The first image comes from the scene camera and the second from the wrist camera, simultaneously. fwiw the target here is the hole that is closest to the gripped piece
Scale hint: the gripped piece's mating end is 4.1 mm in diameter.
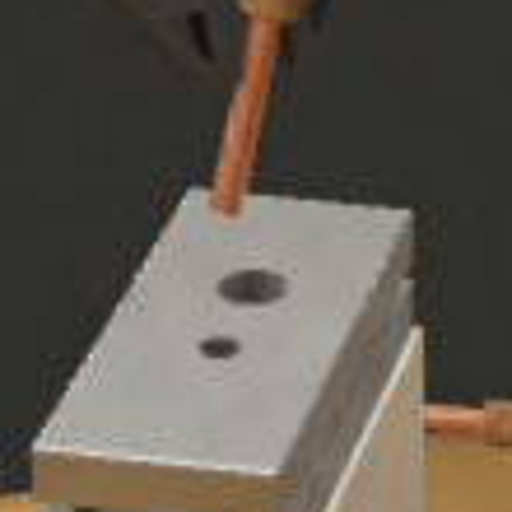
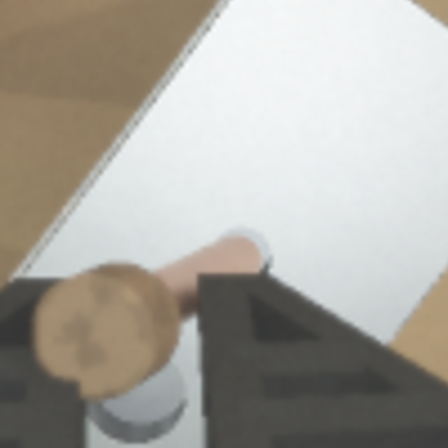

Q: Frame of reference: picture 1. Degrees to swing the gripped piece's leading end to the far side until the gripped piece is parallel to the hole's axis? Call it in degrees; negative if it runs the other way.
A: 5
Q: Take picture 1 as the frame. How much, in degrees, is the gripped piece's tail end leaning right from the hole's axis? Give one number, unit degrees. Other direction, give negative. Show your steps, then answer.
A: Leading end at (224, 208)
20 mm back along its center line: (257, 61)
If it were straight, that would be at (221, 64)
The difference has a component of 36.3 px right
At about 8.2 px/mm, that's 36.3 / 8.2 = 4.4 mm
Its tail end leans asin(4.4 / 20) = 13° that way, so its leading end points left
So: 13
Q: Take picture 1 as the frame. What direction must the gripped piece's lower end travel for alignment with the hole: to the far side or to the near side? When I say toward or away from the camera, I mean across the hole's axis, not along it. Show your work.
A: Leading end at (224, 208), hole at (219, 347)
Gap along the axis ≈ 21.3 mm
Pushed straight in, it lands at (228, 357)
Its miss has a component of 10.1 px to the near side
Scale that way ≈ 3.91 px/mm
Offset = 10.1 / 3.91 = 2.6 mm
So: Far side
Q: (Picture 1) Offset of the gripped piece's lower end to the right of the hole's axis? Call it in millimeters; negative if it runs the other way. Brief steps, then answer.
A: Leading end at (224, 208), hole at (219, 347)
Gap along the axis ≈ 21.3 mm
Pushed straight in, it lands at (228, 357)
Its miss has a component of 8.6 px right
Scale that way ≈ 7.97 px/mm
Offset = 8.6 / 7.97 = 1.1 mm
So: 1.1
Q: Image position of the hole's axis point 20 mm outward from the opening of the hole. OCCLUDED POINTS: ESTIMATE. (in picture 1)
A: (216, 208)
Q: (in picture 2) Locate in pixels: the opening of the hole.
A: (240, 257)
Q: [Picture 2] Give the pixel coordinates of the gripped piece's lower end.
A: (235, 260)
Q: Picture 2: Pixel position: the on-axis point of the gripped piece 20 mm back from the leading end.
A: (156, 303)
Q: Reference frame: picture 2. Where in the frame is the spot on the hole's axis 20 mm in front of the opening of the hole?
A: (237, 293)
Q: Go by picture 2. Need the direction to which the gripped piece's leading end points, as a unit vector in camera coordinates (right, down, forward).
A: [0.32, 0.10, 0.94]
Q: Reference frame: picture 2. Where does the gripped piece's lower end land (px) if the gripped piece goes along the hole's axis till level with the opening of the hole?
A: (239, 226)
